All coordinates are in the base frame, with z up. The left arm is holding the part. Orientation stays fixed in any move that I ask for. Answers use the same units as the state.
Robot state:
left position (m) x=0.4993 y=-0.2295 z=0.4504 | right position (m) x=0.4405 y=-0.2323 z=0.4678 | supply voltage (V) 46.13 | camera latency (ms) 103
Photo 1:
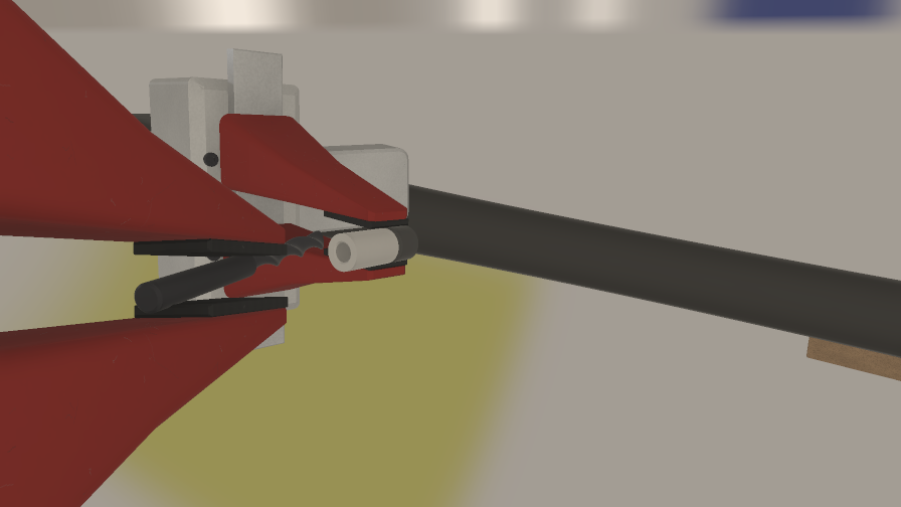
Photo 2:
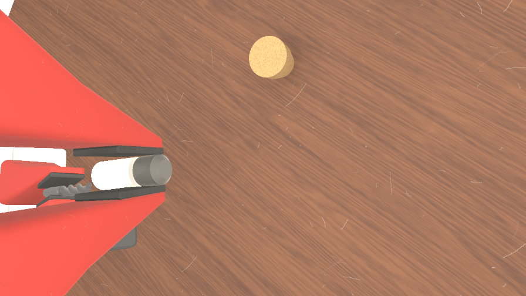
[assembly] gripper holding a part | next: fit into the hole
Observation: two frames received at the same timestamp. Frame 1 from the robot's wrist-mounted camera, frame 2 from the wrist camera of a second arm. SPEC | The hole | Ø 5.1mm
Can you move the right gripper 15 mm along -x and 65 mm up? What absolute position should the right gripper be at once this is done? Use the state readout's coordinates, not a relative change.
x=0.4255 y=-0.2323 z=0.5328
